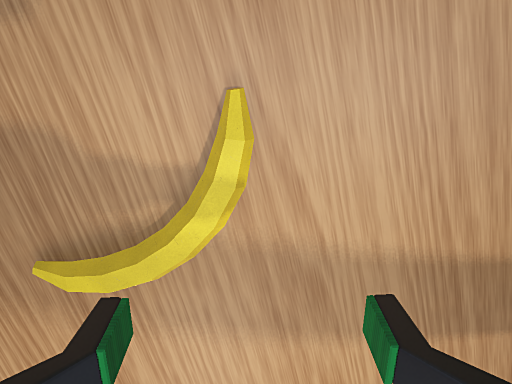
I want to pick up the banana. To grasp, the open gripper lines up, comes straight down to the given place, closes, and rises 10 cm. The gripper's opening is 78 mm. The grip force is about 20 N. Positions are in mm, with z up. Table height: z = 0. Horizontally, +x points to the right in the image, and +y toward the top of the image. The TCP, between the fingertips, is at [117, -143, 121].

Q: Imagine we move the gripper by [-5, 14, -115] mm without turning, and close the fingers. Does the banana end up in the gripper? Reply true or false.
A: true

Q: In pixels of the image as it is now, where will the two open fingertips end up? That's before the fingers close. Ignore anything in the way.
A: [174, 170] and [305, 169]

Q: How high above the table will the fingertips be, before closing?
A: 6 mm

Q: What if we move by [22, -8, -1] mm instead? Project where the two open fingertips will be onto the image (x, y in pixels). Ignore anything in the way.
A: [199, 333] and [424, 330]

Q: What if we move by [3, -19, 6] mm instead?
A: [142, 374] and [373, 371]

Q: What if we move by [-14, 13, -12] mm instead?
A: [95, 261] and [317, 259]

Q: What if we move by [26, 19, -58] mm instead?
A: [220, 197] and [390, 196]

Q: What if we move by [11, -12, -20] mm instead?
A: [176, 308] and [374, 305]

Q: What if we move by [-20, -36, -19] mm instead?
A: [104, 359] and [294, 356]

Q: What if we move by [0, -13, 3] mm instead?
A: [133, 353] and [362, 349]

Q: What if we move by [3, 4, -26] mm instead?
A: [156, 264] and [354, 262]
